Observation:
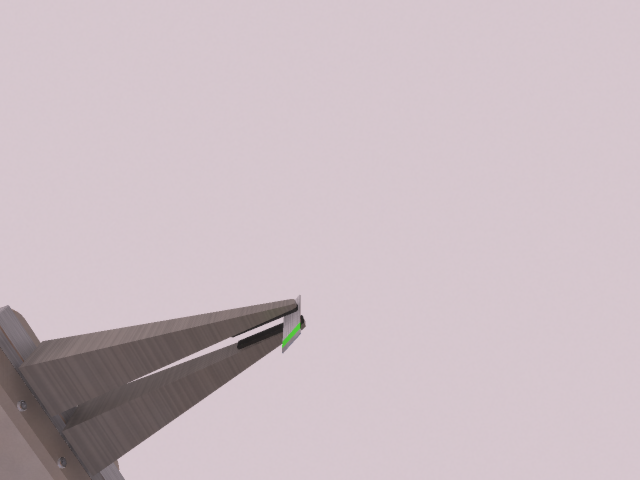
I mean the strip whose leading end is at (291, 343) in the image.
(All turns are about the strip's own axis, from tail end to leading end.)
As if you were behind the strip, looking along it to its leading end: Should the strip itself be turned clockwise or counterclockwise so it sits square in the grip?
counterclockwise

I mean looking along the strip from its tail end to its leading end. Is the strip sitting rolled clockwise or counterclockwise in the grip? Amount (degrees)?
clockwise, 27°

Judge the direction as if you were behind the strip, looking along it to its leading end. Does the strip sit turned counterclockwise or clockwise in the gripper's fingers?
clockwise
